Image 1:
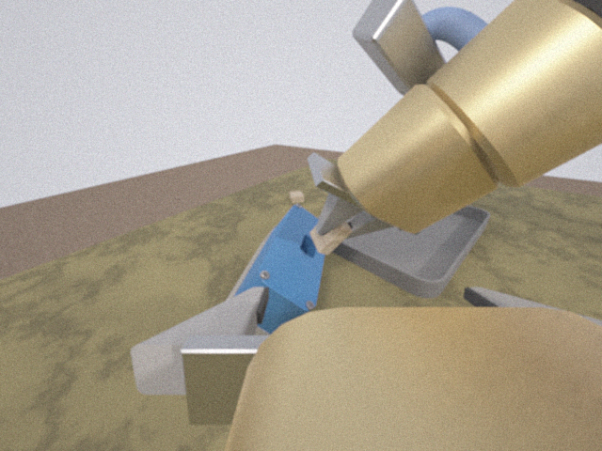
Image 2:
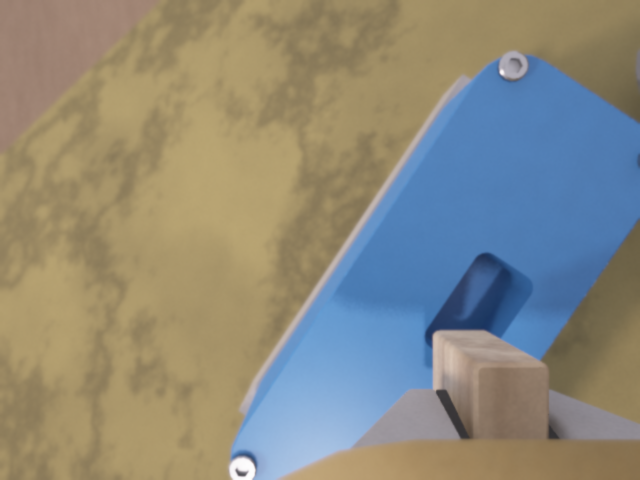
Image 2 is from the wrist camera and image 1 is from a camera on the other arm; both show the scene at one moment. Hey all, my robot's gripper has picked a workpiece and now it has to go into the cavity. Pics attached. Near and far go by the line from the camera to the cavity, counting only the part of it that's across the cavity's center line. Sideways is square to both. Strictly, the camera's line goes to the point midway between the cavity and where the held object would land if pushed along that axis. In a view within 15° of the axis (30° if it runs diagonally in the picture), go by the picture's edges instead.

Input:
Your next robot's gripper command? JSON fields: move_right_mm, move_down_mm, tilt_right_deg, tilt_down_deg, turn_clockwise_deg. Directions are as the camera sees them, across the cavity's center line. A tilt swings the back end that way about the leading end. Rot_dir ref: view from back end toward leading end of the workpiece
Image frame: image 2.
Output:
{"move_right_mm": 7.6, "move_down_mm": -12.1, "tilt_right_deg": -3, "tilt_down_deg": 2, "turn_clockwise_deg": 33}
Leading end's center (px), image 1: (318, 243)
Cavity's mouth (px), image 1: (309, 245)
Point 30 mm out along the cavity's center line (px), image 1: (329, 224)
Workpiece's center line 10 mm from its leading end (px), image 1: (326, 236)
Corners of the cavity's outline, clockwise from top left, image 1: (304, 233), (317, 242), (313, 259), (299, 249)
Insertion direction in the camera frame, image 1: [-0.58, 0.65, 0.50]
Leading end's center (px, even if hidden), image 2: (460, 384)
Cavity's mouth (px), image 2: (478, 312)
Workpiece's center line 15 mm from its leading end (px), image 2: (483, 407)
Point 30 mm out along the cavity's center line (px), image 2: (520, 342)
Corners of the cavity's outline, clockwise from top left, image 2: (482, 247), (538, 284), (474, 376), (419, 340)
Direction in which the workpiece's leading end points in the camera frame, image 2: [-0.02, -0.01, 1.00]
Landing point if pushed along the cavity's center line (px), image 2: (445, 363)
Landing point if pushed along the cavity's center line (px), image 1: (306, 255)
